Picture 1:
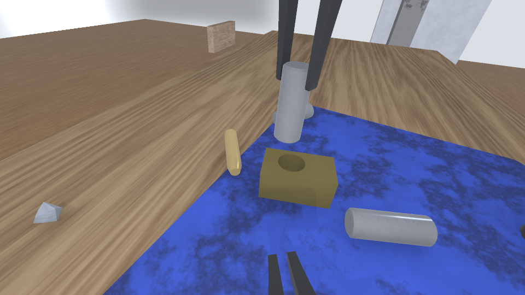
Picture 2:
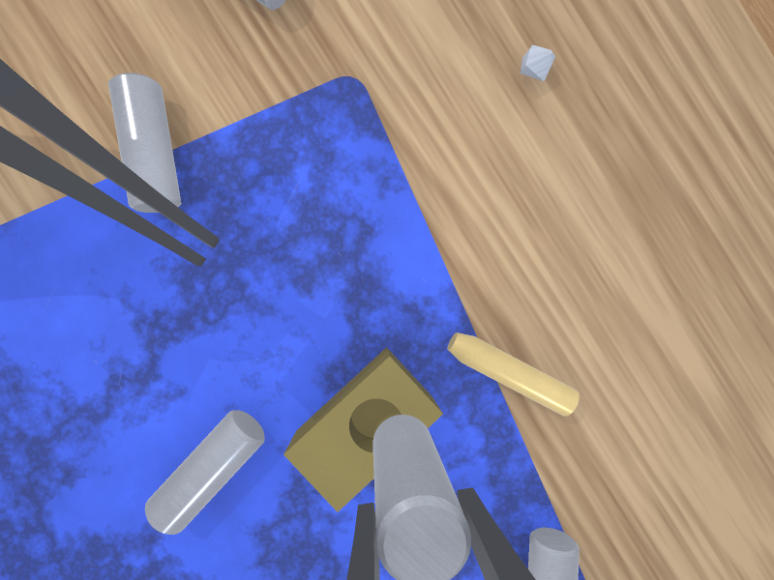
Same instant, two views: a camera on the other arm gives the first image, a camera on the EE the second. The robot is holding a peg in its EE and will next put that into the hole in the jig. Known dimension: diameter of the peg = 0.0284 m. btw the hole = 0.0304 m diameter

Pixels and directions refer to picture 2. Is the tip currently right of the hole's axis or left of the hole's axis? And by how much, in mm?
right, 12 mm
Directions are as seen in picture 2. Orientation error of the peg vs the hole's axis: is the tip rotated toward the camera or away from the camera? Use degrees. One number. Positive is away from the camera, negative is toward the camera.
-1.8
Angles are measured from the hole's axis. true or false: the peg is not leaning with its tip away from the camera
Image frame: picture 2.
true
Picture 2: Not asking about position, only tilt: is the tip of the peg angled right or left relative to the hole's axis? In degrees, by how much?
left, 0.2°
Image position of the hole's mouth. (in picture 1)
[291, 162]
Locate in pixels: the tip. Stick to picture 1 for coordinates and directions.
[286, 136]
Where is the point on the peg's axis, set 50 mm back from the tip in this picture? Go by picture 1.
[294, 92]
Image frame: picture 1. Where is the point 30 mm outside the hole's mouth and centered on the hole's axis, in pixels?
[295, 140]
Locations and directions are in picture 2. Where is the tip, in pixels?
[401, 442]
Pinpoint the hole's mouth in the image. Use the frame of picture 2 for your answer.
[376, 425]
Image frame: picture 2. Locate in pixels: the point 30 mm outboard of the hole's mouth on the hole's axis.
[377, 446]
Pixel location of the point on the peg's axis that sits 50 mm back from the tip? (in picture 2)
[414, 497]
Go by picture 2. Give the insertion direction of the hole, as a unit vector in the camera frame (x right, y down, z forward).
[-0.02, 0.00, 1.00]
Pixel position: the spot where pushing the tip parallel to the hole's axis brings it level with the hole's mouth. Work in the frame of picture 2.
[397, 423]
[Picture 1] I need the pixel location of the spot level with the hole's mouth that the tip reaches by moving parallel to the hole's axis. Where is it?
[283, 157]
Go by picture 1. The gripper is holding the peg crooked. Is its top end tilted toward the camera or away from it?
away
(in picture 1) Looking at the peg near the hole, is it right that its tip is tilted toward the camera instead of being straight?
Yes
